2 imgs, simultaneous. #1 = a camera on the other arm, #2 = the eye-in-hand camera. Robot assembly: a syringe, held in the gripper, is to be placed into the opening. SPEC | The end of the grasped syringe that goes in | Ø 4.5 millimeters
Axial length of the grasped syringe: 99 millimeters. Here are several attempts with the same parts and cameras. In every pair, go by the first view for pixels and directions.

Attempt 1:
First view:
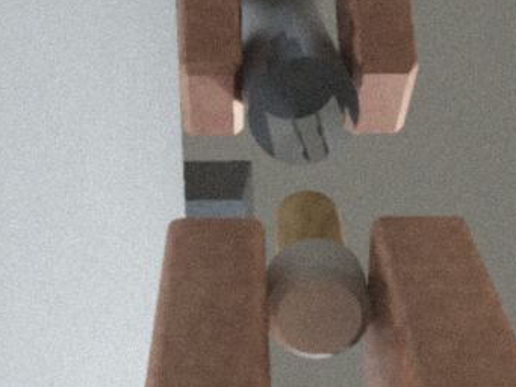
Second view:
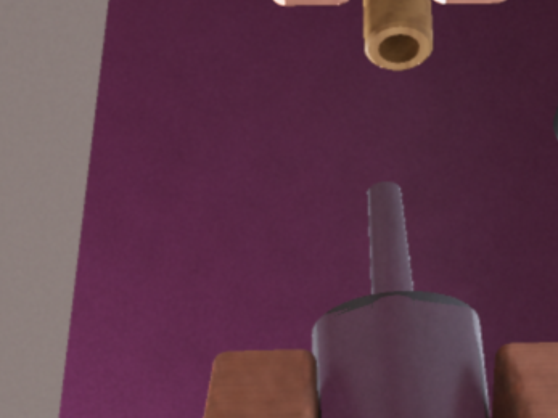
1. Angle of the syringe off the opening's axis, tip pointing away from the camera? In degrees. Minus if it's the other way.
-1
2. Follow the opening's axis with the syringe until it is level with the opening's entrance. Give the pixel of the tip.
[325, 213]
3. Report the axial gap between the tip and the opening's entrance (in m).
0.0208 m

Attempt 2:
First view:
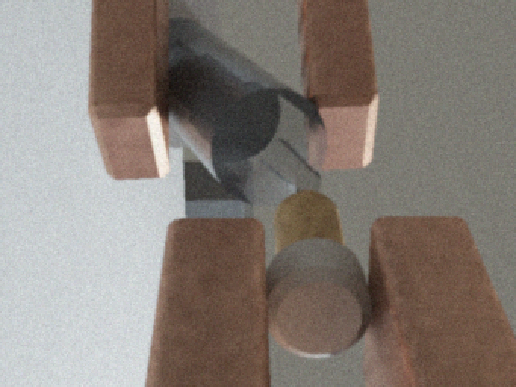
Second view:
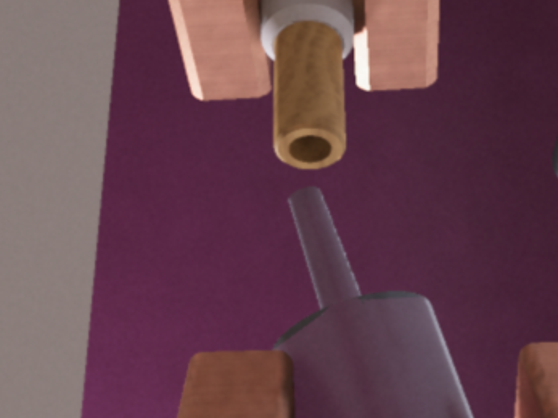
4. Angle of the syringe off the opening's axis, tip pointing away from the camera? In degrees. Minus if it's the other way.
-4
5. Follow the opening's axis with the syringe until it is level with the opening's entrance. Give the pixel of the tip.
[311, 208]
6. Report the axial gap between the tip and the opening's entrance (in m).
0.0075 m

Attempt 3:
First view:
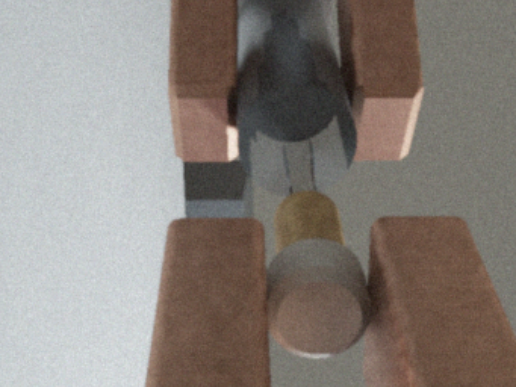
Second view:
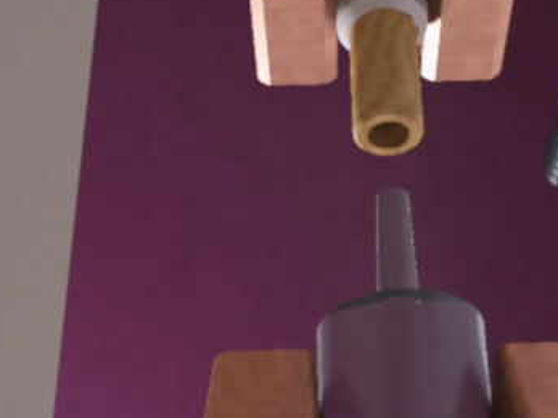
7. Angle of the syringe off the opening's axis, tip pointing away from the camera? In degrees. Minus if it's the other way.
0
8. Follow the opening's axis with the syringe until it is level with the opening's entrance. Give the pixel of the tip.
[306, 219]
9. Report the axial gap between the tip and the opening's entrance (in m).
0.0086 m
